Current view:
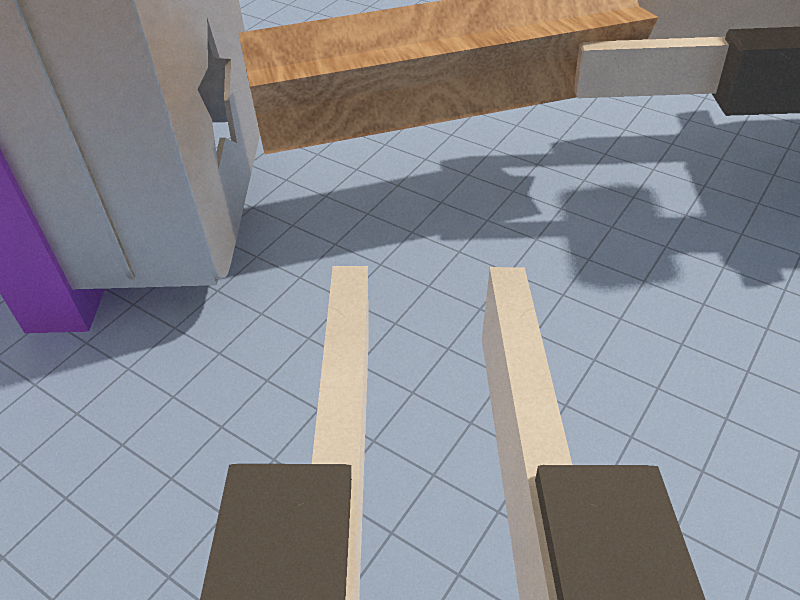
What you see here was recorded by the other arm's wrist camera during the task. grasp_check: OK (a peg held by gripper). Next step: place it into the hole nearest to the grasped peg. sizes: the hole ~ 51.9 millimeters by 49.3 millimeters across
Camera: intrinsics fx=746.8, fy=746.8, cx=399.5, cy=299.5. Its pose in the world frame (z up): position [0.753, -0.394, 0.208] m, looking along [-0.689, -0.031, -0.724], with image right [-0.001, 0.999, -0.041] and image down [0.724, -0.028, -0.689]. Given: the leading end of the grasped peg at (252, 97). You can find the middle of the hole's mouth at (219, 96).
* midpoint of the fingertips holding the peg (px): (567, 43)
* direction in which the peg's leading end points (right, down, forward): [-0.97, 0.21, -0.14]
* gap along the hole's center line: 1.19 cm
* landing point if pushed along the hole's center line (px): (219, 98)
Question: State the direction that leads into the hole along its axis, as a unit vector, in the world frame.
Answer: [0.00, -1.00, 0.00]
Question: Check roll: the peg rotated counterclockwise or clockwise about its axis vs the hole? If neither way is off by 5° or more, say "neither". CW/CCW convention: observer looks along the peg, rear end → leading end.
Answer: neither
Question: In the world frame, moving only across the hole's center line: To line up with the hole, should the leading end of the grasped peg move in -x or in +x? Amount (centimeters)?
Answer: 0.03 cm -x
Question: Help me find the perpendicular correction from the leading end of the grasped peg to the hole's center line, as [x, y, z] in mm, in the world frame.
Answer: [-0.3, 0.0, 0.6]
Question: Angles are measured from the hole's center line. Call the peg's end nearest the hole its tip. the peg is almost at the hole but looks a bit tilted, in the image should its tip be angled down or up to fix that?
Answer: its tip should be angled up.
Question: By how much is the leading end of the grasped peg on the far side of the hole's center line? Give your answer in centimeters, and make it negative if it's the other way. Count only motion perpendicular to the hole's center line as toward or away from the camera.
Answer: 0.00
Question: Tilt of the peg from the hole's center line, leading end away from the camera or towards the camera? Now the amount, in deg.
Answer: 12° towards
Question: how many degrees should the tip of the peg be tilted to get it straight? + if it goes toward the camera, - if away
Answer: -12°
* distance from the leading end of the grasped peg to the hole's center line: 0.07 cm
